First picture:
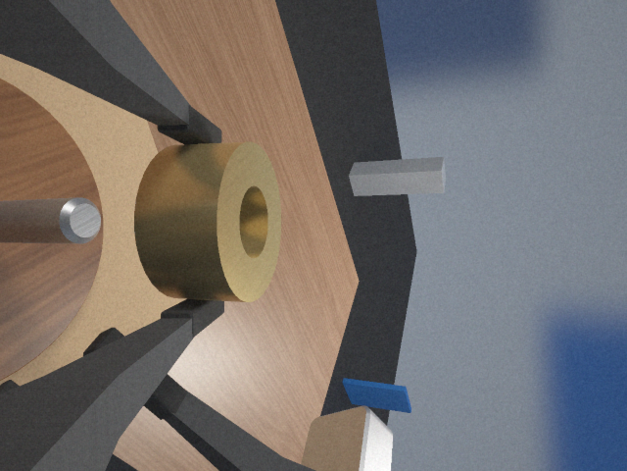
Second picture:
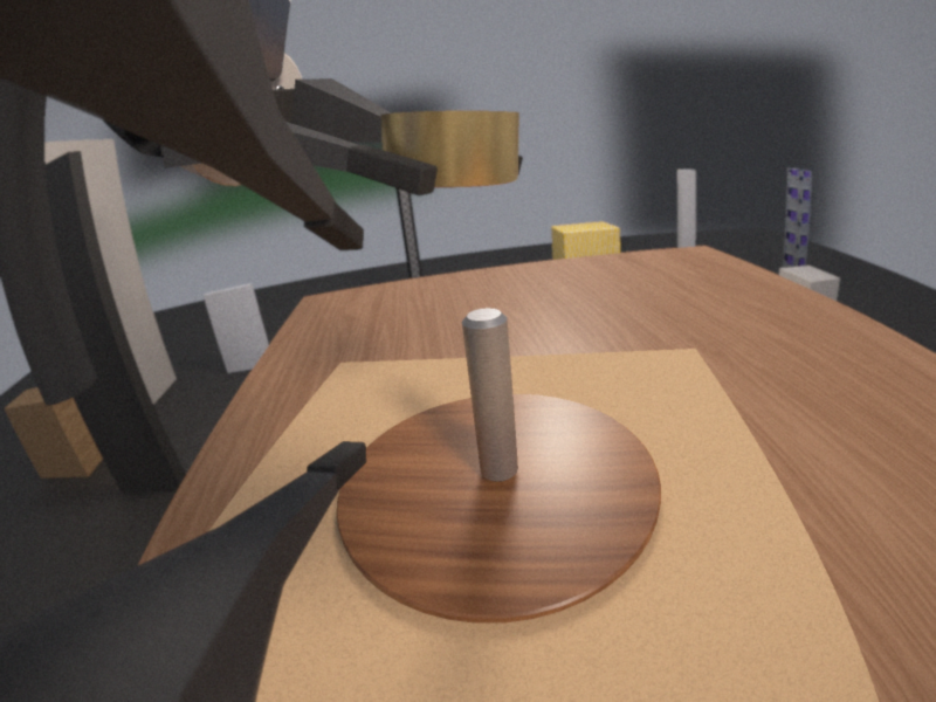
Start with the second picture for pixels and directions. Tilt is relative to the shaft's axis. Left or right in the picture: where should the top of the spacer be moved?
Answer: Left

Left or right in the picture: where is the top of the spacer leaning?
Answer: Right

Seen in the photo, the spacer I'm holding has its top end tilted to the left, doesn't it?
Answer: No

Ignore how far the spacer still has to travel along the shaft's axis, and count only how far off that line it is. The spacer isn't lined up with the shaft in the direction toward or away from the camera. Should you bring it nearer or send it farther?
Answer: Nearer

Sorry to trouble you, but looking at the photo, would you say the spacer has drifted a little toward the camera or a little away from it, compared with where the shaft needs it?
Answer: away

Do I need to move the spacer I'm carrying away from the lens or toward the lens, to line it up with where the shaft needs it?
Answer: I need to move it toward the lens.

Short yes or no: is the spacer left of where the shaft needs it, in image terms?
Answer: Yes

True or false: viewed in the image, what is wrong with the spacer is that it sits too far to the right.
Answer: False

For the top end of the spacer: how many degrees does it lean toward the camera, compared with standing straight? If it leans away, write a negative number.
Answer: +5°

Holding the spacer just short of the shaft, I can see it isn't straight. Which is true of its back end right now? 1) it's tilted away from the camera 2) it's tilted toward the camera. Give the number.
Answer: 2
